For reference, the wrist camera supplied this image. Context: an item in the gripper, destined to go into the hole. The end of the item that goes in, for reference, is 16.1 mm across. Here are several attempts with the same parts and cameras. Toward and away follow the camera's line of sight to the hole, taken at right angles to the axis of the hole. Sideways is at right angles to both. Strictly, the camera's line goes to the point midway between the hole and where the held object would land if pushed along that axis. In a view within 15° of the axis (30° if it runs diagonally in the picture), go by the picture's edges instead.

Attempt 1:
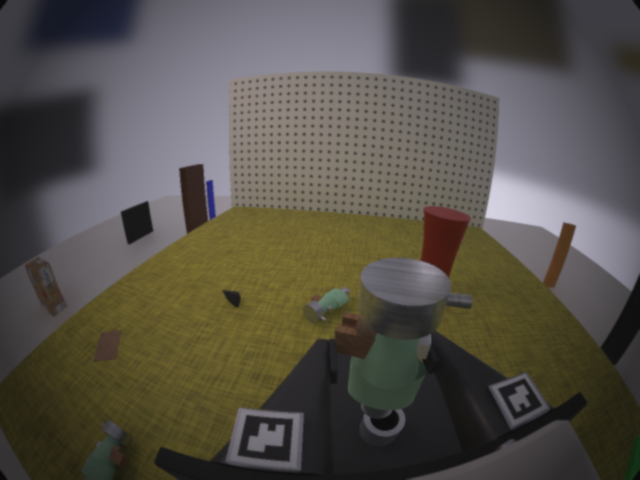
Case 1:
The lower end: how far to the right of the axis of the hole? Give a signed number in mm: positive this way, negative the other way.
-7

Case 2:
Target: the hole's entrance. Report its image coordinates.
(384, 418)

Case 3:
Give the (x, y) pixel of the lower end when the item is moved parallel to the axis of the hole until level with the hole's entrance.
(368, 426)

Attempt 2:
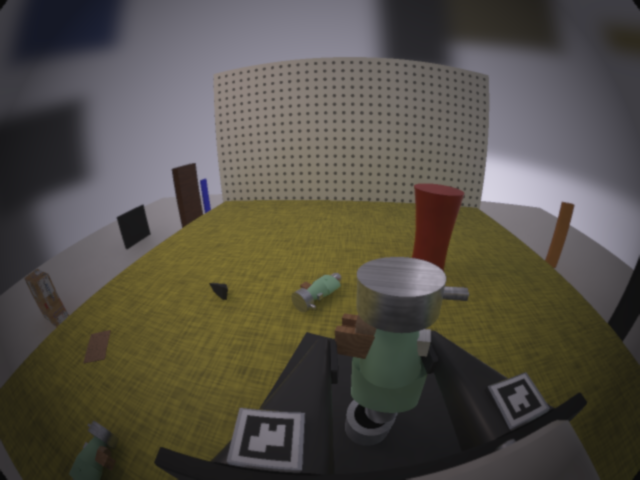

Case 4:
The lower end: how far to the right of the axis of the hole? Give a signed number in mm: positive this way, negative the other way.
4

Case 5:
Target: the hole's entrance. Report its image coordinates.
(371, 414)

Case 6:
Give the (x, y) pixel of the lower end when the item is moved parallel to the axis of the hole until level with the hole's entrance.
(379, 416)

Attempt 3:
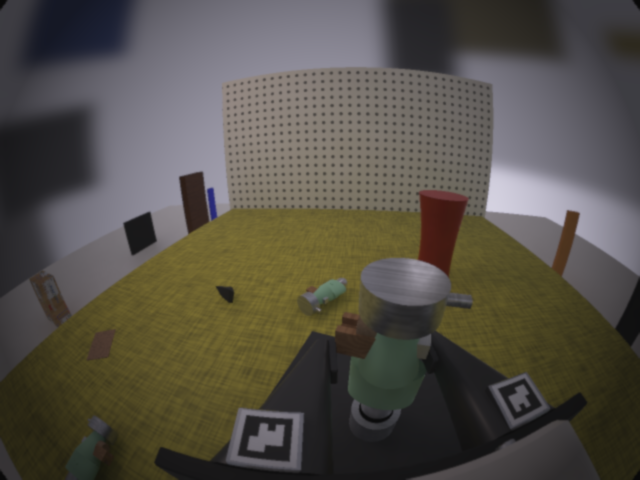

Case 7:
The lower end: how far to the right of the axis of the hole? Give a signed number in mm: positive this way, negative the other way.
0

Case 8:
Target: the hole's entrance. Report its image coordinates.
(376, 408)

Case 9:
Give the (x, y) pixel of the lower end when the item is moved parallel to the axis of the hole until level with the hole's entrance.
(376, 408)

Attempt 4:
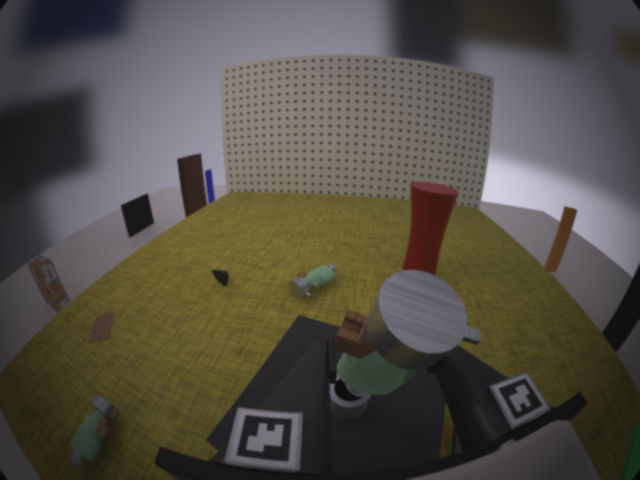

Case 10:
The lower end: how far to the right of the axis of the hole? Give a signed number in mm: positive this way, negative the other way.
4

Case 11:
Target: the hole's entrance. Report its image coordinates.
(350, 388)

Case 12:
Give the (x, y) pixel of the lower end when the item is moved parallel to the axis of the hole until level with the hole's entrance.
(357, 390)

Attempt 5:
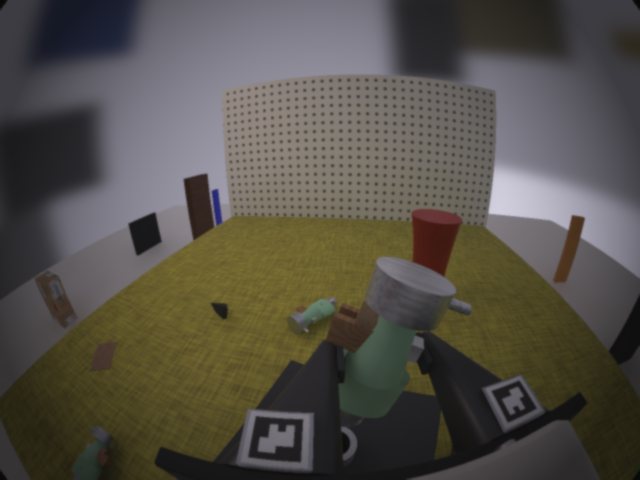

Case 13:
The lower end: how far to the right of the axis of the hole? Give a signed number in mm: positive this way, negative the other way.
4

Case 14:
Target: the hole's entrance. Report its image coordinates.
(334, 443)

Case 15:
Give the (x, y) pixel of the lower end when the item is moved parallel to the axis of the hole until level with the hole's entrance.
(341, 439)

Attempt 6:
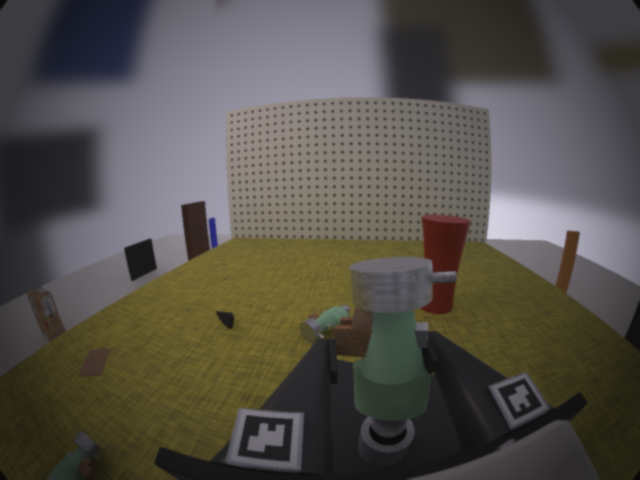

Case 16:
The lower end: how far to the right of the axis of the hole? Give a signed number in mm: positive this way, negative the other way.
0

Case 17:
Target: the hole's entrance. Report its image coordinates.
(388, 430)

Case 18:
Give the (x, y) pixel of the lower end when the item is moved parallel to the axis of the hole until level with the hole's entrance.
(388, 429)

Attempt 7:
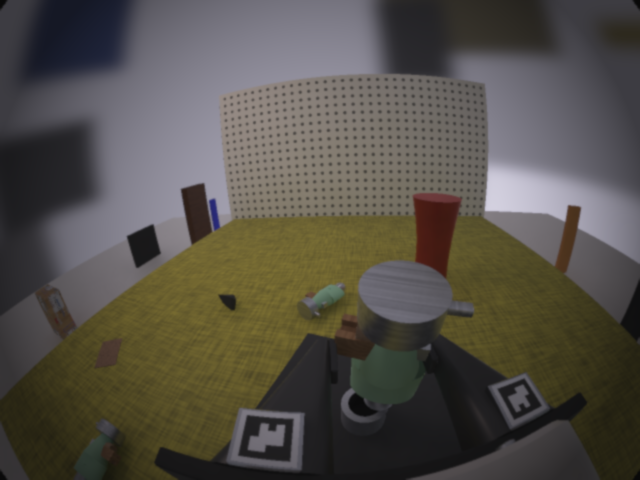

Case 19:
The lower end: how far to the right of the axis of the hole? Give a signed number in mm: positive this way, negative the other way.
7

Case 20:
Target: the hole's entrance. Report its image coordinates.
(365, 402)

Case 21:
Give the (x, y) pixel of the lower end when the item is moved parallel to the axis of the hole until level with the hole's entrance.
(378, 402)

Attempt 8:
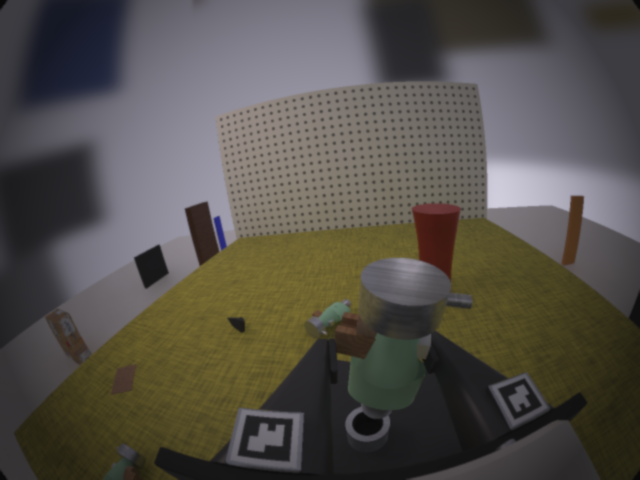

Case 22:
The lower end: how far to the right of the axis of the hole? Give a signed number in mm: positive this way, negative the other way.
4

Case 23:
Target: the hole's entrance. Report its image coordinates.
(367, 422)

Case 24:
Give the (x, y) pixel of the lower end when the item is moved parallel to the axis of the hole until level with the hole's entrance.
(375, 425)
